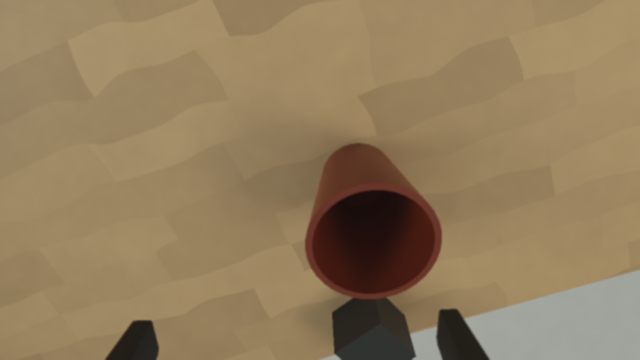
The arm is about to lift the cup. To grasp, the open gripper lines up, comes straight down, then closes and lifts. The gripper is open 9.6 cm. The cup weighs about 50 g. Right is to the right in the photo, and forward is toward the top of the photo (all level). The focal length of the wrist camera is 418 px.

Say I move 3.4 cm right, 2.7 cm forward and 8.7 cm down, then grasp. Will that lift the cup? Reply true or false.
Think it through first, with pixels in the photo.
Open fingertips: (274, 163) and (464, 156)
Their height above the table: 6.1 cm
Way in: clear.
The fingers overlap it by 2.2 cm from their tips.
They only catch its edge, so the first finger pushes it aside.
Answer: false
